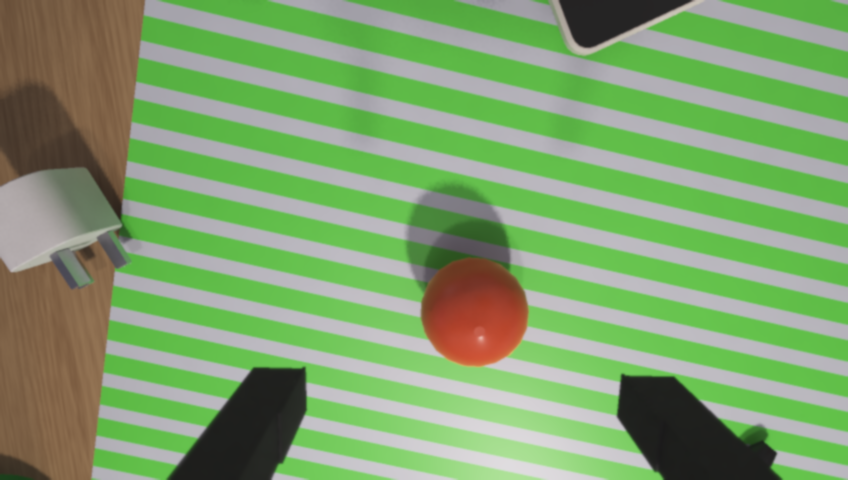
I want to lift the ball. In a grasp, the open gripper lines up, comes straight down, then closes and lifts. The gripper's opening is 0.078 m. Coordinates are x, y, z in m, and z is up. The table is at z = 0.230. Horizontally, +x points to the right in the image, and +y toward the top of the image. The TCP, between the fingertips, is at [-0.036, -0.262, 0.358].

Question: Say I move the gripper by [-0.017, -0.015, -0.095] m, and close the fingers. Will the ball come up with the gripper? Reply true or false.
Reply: false

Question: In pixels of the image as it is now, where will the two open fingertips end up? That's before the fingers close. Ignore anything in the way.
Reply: [320, 315] and [496, 319]

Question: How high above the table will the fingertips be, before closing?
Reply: 0.034 m
